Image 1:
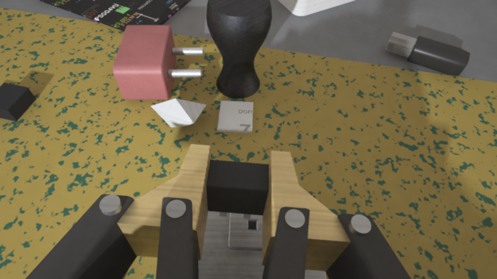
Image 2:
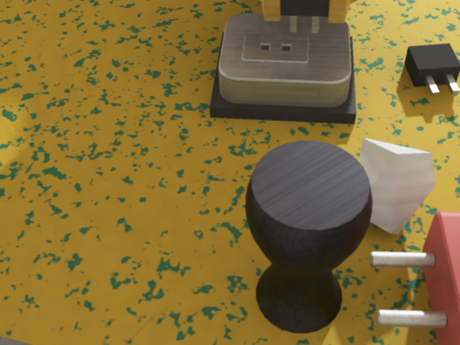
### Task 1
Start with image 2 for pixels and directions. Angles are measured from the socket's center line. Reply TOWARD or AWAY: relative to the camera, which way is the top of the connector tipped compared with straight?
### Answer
TOWARD

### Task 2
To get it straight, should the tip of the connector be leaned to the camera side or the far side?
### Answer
Lean it 3° to the camera side.

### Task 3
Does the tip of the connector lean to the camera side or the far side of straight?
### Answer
It leans to the far side, by 3°.

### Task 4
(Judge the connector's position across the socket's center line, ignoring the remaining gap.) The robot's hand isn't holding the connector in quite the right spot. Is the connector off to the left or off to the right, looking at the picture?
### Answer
It's off to the right.

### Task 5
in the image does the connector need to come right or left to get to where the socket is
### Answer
left
